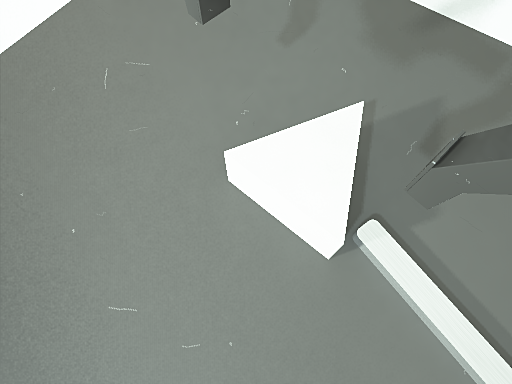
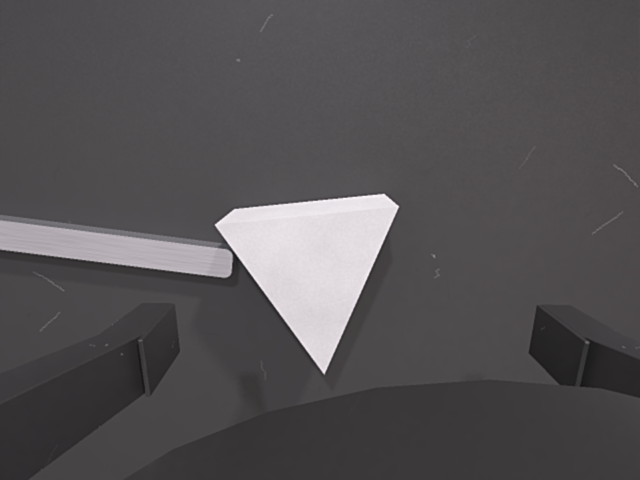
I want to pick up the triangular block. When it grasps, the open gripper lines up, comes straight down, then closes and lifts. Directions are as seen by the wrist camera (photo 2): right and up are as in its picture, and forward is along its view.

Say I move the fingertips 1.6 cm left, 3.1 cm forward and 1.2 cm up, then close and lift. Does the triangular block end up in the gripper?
No
